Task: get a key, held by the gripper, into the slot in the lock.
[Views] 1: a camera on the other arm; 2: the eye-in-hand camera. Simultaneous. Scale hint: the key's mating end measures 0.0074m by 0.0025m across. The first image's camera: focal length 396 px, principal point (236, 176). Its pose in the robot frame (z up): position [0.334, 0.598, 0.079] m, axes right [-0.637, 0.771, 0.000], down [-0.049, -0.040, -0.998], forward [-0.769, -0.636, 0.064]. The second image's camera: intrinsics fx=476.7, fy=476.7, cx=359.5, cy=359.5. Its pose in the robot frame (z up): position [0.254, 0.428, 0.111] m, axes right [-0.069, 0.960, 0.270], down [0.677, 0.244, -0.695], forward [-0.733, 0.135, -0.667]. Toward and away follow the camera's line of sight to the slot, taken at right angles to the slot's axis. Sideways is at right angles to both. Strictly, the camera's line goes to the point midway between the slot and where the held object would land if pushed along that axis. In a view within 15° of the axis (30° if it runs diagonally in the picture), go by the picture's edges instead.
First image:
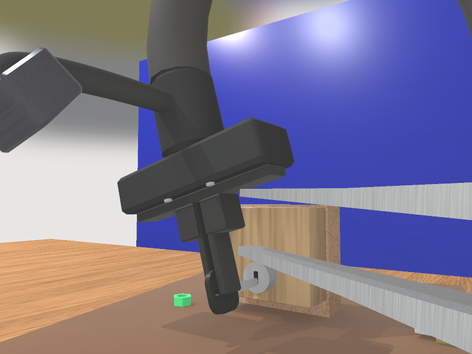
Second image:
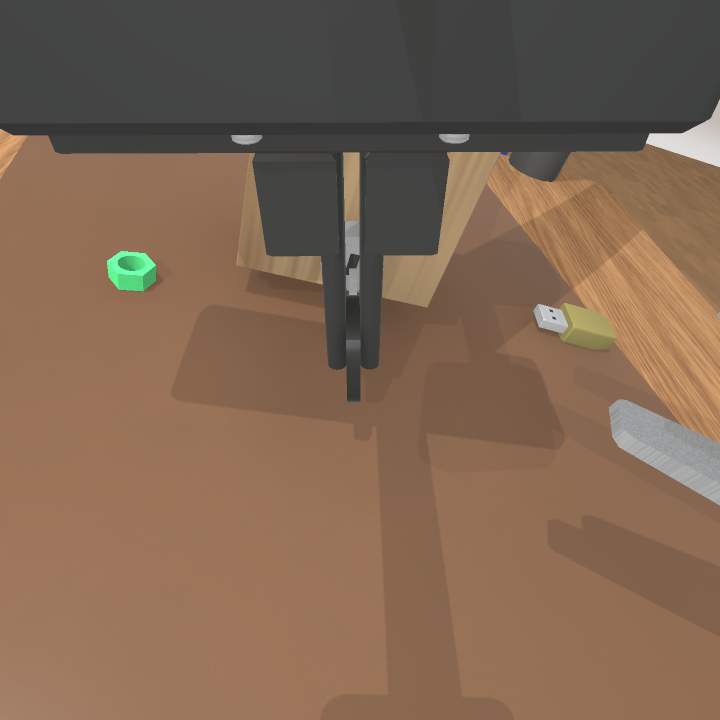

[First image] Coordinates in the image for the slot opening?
(255, 277)
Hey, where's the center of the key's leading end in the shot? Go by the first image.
(255, 280)
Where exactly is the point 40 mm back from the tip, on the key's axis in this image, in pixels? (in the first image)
(219, 291)
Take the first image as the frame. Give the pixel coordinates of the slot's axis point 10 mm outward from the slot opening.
(247, 279)
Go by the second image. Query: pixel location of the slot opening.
(352, 265)
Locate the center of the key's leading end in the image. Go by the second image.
(352, 271)
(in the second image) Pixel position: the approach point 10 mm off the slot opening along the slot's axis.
(352, 282)
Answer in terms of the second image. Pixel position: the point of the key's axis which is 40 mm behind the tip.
(353, 356)
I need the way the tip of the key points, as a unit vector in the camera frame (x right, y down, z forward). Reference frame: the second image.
[-0.01, -0.70, 0.72]
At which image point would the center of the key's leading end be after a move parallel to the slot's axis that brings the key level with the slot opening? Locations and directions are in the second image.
(352, 269)
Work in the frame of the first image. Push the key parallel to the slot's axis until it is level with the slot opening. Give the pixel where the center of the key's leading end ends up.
(256, 279)
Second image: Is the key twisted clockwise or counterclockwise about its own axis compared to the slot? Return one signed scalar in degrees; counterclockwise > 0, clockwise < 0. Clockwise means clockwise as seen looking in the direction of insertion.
16
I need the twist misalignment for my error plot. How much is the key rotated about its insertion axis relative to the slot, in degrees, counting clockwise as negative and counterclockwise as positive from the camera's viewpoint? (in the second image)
16°
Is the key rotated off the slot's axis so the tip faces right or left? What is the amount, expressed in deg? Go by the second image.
0°
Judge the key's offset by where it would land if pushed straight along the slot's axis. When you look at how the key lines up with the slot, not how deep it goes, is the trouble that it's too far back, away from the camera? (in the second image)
Yes
